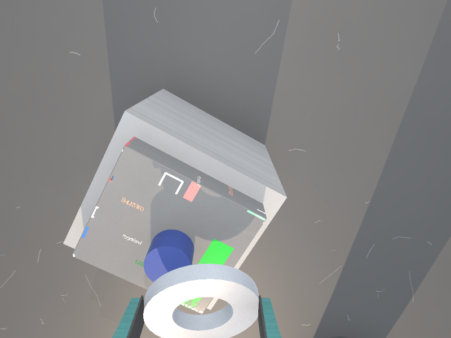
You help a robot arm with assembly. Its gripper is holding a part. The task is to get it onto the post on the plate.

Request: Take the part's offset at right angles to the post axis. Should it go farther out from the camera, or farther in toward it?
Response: Farther in toward the camera, 2.2 mm.
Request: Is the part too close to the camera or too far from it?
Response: Too far
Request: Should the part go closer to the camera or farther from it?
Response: Closer
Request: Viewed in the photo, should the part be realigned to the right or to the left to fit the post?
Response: Left
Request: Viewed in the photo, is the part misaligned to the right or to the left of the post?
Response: Right
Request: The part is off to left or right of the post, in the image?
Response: Right
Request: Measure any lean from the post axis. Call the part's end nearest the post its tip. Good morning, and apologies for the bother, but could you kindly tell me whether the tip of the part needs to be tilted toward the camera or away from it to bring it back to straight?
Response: Away
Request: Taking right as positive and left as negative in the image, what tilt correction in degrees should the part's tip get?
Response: 9°
